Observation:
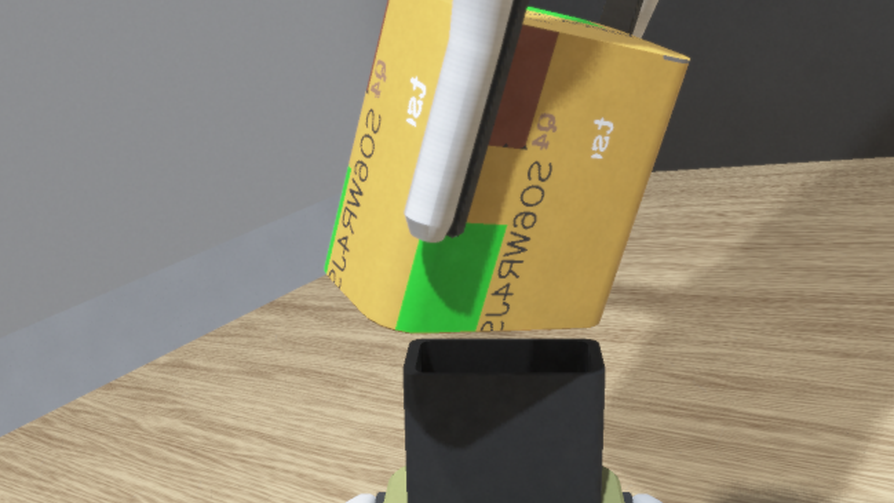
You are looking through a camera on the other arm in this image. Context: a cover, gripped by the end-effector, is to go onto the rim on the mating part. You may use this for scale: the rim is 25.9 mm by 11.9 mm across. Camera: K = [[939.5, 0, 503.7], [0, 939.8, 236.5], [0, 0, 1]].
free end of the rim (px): (504, 356)
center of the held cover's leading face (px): (467, 295)
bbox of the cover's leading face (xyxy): [310, 260, 615, 337]
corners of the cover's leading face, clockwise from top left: (310, 260), (530, 264), (615, 328), (381, 337)
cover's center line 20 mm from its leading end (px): (514, 131)
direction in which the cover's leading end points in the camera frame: [-0.27, 0.91, 0.31]
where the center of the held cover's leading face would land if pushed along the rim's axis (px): (468, 398)

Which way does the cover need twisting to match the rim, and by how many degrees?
Clockwise, 34.8°

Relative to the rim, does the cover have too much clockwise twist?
No.

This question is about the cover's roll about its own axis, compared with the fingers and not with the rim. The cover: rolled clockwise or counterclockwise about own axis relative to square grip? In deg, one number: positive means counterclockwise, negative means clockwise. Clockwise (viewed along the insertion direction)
-30.4

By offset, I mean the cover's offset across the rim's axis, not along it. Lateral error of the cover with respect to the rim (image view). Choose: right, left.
Left

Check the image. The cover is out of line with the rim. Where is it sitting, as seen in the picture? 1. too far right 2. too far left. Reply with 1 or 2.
2

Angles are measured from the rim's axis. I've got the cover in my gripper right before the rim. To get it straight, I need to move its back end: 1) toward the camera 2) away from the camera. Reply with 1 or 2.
2

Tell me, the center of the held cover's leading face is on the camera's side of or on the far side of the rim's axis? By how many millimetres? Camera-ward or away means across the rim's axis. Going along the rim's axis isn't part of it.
12 mm to the camera's side
